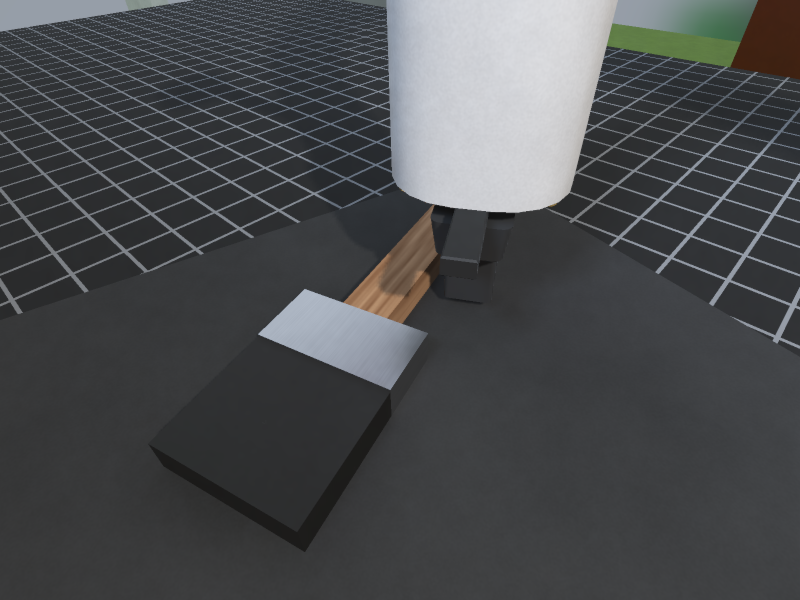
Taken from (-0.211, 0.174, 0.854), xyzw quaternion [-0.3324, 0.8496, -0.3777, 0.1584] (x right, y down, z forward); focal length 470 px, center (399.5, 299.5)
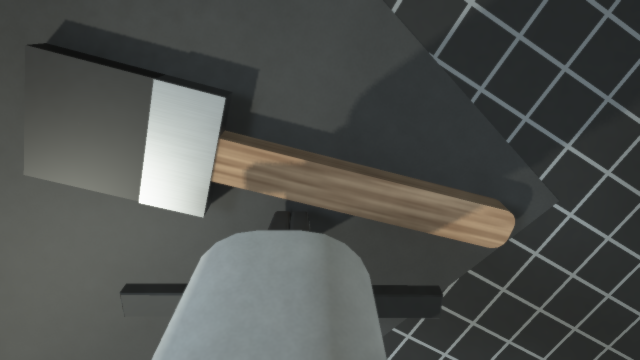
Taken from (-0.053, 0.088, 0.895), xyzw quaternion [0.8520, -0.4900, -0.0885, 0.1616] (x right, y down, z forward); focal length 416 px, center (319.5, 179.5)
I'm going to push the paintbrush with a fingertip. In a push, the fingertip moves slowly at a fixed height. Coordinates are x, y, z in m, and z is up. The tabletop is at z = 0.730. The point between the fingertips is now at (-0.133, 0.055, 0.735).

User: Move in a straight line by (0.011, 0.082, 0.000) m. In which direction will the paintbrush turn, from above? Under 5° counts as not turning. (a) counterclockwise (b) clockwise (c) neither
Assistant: b

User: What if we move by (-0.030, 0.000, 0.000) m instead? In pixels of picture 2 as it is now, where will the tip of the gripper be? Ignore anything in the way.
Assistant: (259, 280)
